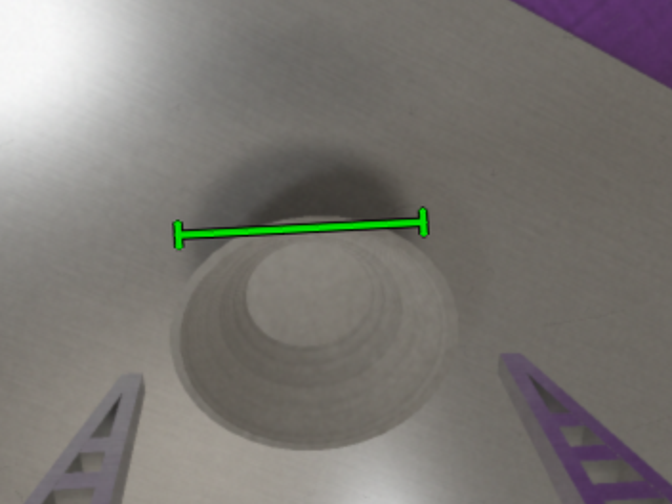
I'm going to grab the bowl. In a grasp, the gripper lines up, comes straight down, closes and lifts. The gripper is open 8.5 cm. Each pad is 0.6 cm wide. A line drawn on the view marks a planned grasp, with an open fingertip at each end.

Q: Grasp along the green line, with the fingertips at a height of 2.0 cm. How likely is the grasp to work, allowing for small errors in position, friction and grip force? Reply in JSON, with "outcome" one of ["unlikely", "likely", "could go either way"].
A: {"outcome": "unlikely"}
